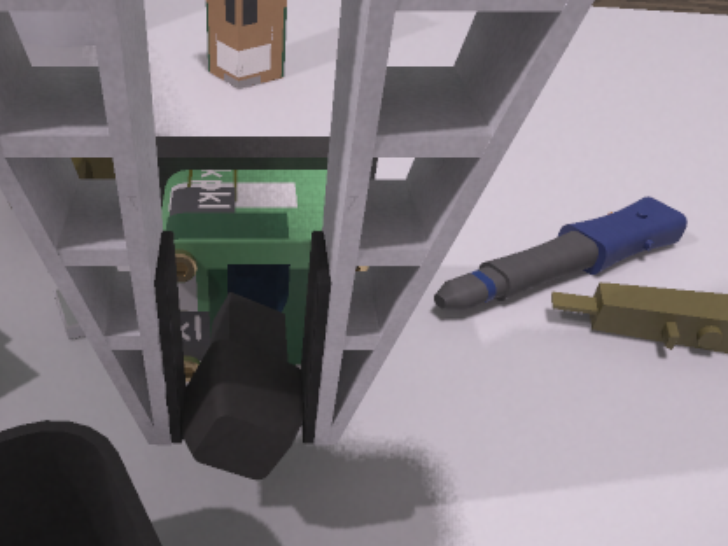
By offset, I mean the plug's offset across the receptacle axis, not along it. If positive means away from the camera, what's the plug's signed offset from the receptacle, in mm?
+2 mm
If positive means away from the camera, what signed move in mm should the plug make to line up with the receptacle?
-2 mm
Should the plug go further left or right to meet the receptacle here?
right
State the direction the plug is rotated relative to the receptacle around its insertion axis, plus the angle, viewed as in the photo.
clockwise, 26°
